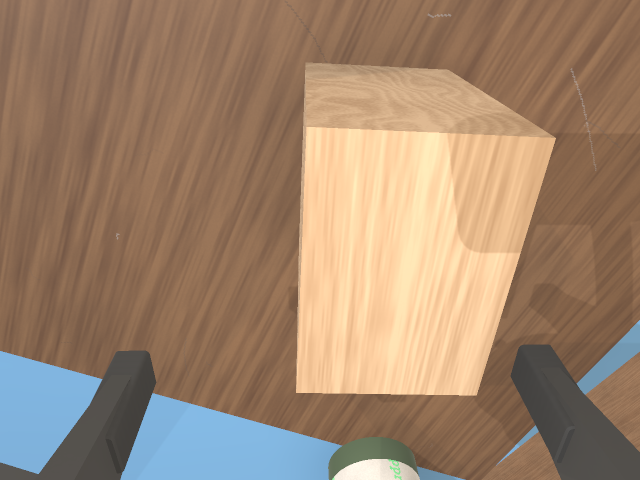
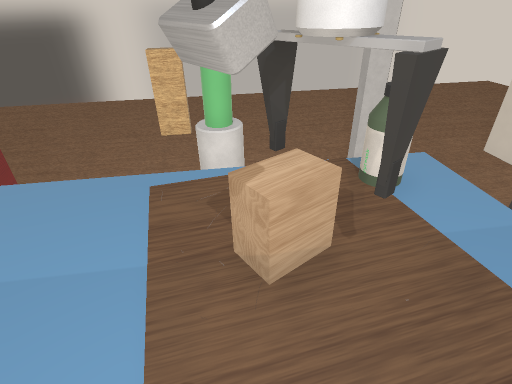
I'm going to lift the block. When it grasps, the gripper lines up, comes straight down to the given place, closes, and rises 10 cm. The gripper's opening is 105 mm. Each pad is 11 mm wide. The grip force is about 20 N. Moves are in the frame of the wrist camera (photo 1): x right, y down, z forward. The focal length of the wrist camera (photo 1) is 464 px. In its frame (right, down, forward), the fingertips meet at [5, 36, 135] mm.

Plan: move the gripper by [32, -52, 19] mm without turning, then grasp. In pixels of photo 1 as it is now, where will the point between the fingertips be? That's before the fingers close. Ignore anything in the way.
[431, 192]

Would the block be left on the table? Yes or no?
No

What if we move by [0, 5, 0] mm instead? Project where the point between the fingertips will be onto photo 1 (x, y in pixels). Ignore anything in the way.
[335, 382]

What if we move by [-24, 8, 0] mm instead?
[253, 392]

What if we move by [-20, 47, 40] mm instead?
[279, 461]
